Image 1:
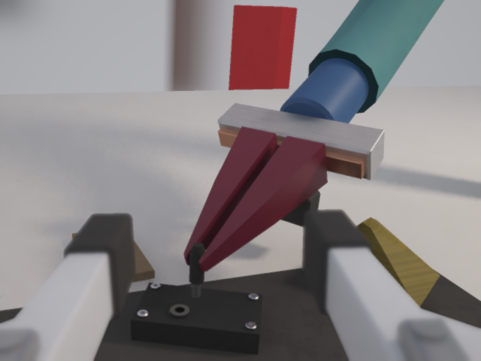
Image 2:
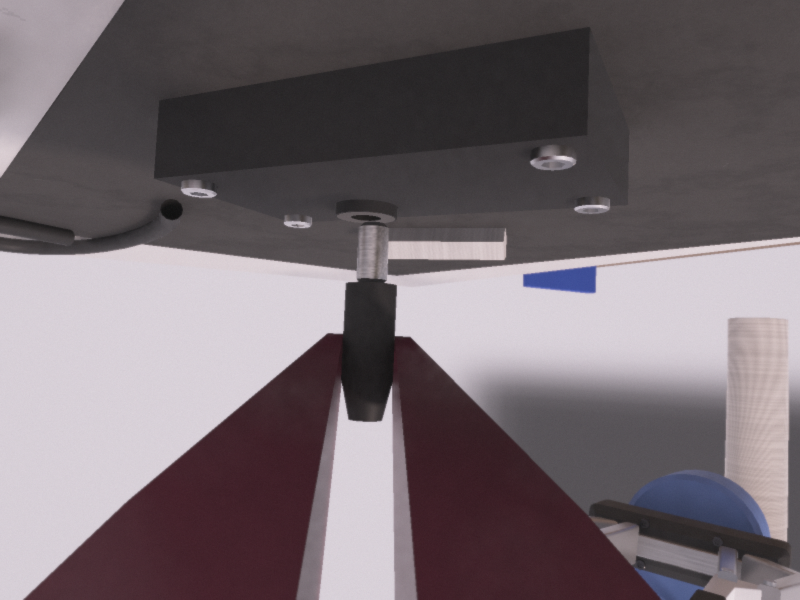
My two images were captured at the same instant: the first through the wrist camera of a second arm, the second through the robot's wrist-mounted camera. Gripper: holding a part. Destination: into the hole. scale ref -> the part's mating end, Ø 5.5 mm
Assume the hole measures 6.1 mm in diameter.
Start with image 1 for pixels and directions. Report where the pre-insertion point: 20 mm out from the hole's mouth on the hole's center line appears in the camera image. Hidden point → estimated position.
(180, 280)
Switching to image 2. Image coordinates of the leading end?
(374, 223)
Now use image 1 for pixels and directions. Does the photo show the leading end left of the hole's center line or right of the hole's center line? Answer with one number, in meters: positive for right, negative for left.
0.0093
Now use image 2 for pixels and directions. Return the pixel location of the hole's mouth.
(366, 217)
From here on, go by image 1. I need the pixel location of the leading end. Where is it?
(195, 296)
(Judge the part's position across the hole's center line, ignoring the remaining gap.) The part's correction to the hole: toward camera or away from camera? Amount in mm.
Toward camera, 9.4 mm.
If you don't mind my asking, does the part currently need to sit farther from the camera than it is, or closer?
closer
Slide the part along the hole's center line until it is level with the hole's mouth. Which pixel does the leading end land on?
(195, 301)
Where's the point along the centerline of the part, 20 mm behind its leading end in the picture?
(197, 267)
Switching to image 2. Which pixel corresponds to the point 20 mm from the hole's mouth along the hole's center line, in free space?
(361, 317)
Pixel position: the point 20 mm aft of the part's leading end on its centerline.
(369, 334)
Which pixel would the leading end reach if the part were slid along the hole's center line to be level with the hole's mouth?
(375, 204)
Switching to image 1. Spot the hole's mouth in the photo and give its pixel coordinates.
(179, 309)
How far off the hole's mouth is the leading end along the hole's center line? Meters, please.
0.0035 m
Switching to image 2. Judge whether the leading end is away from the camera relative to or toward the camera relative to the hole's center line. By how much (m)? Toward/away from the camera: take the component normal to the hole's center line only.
0.0131 m toward
